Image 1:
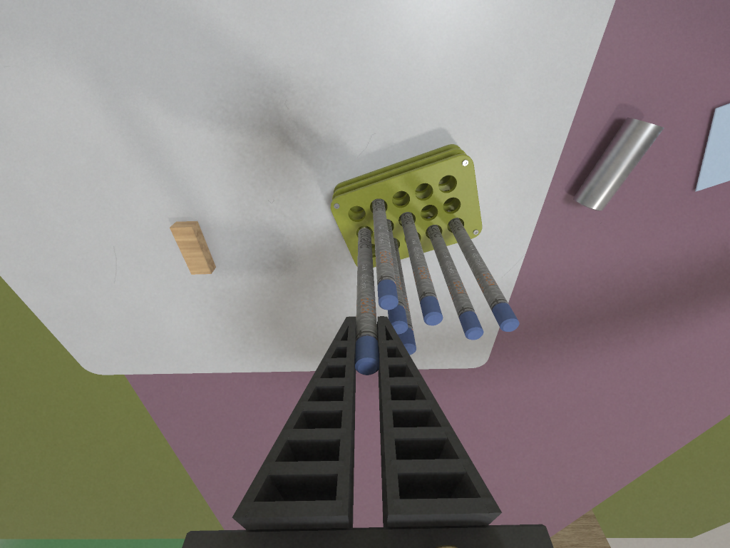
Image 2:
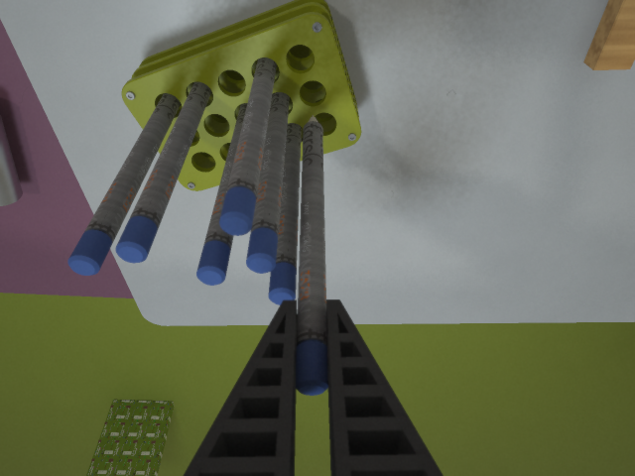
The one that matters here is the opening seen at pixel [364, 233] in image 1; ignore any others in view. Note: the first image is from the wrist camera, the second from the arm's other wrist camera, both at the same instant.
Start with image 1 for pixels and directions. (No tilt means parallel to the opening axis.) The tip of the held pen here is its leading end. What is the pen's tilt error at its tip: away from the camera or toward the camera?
The tip is off by 5° away from the camera.
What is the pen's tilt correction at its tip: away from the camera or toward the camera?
The tip needs 5° toward the camera.
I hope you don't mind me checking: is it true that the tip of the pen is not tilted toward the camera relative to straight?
Yes
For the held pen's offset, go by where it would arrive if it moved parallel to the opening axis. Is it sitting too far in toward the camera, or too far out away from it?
Too far in toward the camera
